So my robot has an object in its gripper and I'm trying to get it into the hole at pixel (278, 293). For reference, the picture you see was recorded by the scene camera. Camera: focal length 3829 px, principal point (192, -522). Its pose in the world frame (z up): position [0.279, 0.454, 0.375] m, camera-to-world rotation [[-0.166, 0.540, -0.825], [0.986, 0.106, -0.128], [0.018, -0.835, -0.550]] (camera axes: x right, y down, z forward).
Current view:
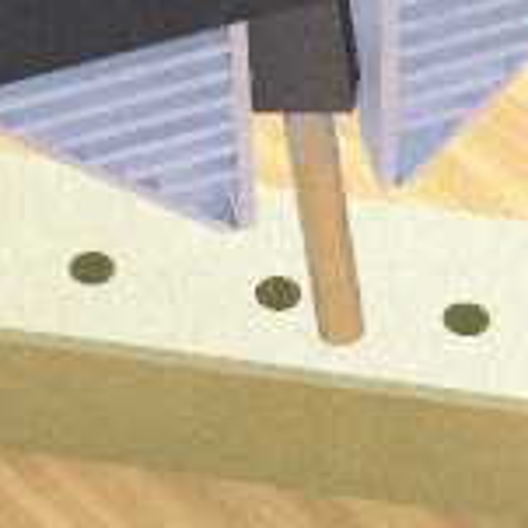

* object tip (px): (341, 328)
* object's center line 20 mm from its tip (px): (319, 186)
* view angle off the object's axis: 41.7°
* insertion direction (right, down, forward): [-0.02, 0.83, 0.55]
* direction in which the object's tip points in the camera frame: [0.13, 0.80, 0.58]
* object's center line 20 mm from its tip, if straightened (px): (349, 178)
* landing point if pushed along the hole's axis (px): (332, 481)
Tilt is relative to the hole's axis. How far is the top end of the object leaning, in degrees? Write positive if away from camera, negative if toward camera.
-3.1°
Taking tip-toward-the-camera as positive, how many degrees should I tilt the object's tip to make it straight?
3.1 degrees
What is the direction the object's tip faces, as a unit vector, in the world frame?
[-0.07, 0.14, -0.99]
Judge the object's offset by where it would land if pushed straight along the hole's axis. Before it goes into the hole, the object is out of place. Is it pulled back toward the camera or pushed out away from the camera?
Pulled back
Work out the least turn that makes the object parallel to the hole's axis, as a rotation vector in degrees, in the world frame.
[-8, -4, 0]
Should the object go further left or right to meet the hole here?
left
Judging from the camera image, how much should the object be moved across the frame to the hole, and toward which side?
6.6 mm toward the left
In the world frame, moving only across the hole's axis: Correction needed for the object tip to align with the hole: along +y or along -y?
-y
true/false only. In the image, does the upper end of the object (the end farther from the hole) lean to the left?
true
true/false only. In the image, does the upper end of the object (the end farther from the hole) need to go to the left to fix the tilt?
false
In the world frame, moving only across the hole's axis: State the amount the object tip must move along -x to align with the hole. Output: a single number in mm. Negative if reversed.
24.8
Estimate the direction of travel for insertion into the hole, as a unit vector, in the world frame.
[0.00, 0.00, -1.00]
